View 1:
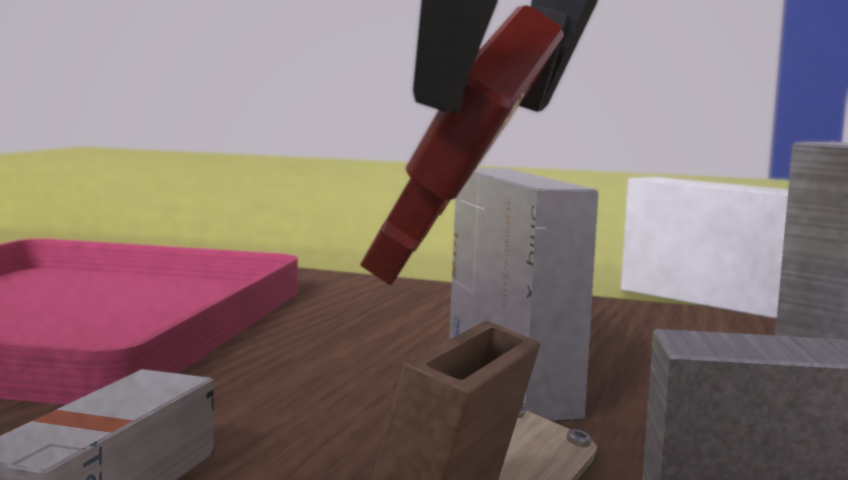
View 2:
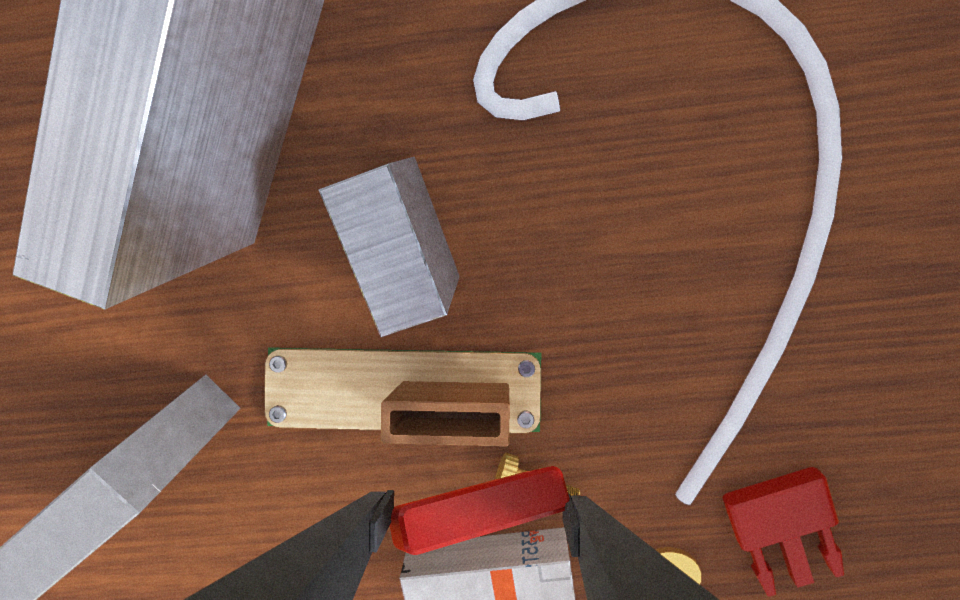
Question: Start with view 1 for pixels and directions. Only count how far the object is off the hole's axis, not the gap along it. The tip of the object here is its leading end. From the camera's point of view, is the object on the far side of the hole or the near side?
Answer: The far side
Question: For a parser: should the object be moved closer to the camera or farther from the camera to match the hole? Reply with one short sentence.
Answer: It should be moved closer to the camera.
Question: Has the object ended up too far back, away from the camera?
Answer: Yes
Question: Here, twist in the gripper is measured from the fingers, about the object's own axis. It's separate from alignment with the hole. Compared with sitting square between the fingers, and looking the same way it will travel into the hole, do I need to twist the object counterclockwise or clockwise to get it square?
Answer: clockwise
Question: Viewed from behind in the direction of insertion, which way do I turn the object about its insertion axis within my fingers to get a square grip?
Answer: Clockwise
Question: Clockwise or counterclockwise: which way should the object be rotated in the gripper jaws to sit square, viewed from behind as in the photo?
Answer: Clockwise
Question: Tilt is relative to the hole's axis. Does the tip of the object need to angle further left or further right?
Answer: Further right
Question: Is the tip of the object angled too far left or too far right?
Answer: Too far left
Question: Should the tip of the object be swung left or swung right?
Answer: It should be swung right.
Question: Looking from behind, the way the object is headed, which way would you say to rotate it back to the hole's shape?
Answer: Clockwise.
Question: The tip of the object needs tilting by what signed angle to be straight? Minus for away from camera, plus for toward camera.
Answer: +23°
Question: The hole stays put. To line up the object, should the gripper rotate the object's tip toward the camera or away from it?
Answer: Rotate the tip 23° toward the camera.
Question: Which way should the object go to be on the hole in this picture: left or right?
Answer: right
